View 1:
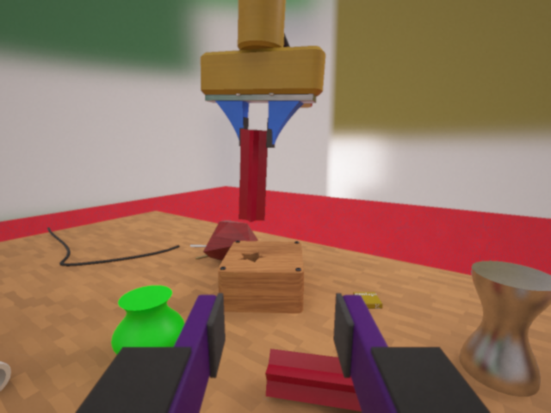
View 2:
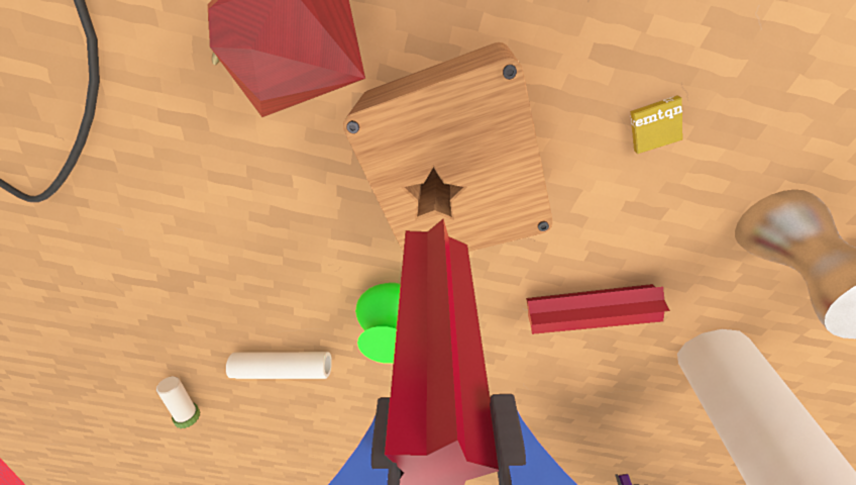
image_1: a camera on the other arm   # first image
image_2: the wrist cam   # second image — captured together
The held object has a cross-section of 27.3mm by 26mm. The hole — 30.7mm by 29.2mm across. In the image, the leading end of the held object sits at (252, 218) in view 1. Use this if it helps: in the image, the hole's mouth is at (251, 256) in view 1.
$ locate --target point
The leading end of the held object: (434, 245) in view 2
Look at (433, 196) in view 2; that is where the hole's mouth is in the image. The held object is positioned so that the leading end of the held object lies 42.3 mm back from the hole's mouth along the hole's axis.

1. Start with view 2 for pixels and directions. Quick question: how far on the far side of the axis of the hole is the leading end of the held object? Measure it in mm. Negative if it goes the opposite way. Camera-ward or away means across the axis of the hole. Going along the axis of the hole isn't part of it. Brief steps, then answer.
View 2: leading end at (434, 245), hole at (433, 196)
View 1: leading end at (252, 218), hole at (251, 256)
Let g be the gap along the axis, d the offset away from view 2's camera, and s the offset to the right in view 2
s ≈ 1.8 mm
In view 2 it looks 20.9 mm out along the axis: 0.48 g + 0.88 d - 0.01 s = 20.9
In view 1 it looks 38.9 mm out along the axis: 0.93 g - 0.31 d - 0.19 s = 38.9
Solving: g = 42.4 mm, d = 0.6 mm
Answer: 0.6

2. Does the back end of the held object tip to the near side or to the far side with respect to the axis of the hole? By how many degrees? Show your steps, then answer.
Leading end at (434, 245)
50 mm back along its center line: (435, 335)
If it were straight, that would be at (427, 337)
The difference has a component of 2.1 px to the near side
At about 2.09 px/mm, that's 2.1 / 2.09 = 1.0 mm
Its back end leans asin(1.0 / 50) = 1° that way, so its leading end points to the far side
Answer: Near side, 1°

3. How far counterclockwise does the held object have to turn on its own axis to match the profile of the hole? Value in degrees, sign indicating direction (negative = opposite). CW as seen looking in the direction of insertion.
17

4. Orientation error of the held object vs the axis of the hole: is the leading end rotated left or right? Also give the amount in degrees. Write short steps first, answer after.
Leading end at (434, 245)
50 mm back along its center line: (435, 335)
If it were straight, that would be at (427, 337)
The difference has a component of 8.0 px right
At about 3.12 px/mm, that's 8.0 / 3.12 = 2.6 mm
Its back end leans asin(2.6 / 50) = 3° that way, so its leading end points left
Answer: Left, 3°

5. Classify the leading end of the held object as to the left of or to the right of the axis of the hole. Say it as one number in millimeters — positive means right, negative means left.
1.8
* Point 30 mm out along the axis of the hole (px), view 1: (251, 229)
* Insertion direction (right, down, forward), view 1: [0.01, 0.98, 0.20]
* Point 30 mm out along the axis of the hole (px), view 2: (431, 228)
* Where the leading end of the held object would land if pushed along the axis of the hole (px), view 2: (437, 197)
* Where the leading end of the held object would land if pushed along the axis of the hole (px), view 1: (252, 256)

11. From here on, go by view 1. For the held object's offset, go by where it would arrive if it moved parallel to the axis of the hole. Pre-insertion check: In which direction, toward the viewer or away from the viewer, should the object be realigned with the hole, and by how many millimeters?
Away from the viewer, 1.4 mm

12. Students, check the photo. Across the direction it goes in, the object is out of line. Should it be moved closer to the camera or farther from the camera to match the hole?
Farther
